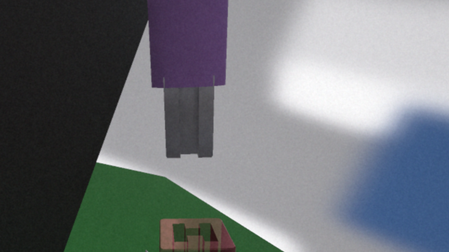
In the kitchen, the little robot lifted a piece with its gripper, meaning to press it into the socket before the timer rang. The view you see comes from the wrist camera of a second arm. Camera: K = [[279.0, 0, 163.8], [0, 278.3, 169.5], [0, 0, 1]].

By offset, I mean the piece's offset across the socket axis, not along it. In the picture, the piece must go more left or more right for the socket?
More right
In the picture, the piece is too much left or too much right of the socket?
Too much left
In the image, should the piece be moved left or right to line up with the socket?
Right
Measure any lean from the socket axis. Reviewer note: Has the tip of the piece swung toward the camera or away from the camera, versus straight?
The tip has swung 6° away from the camera.
